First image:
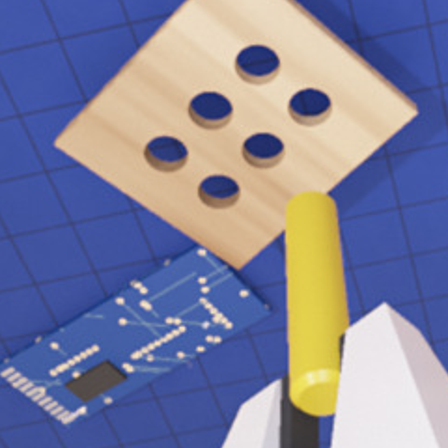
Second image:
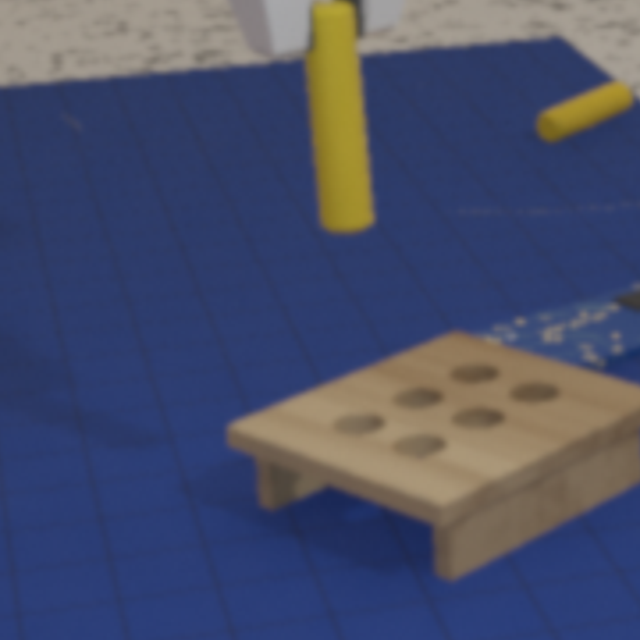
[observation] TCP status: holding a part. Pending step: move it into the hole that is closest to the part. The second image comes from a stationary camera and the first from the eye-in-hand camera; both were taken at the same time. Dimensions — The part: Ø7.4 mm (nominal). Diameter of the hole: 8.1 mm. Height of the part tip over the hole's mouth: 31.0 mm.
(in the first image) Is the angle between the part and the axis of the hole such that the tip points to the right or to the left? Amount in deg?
left, 2°
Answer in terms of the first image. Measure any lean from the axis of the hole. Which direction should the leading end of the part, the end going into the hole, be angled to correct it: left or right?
right
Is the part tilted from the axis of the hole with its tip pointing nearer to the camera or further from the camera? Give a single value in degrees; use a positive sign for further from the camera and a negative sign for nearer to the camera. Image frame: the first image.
-3
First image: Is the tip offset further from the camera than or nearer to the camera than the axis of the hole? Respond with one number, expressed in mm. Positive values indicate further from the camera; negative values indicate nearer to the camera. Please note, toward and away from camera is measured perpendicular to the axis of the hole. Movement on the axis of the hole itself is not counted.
-1.2
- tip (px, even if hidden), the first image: (310, 207)
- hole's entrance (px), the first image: (310, 107)
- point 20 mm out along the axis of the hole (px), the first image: (310, 170)
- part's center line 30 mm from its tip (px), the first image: (322, 379)
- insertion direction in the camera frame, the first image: [-0.05, -0.45, 0.89]
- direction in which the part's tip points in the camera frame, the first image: [-0.09, -0.50, 0.86]
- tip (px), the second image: (347, 228)
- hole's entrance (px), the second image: (358, 424)
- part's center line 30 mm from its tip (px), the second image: (328, 22)
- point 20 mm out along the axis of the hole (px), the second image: (351, 297)
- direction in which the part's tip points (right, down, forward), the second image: [0.07, 0.96, 0.27]
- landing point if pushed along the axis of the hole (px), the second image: (358, 427)
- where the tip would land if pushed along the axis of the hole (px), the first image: (309, 101)
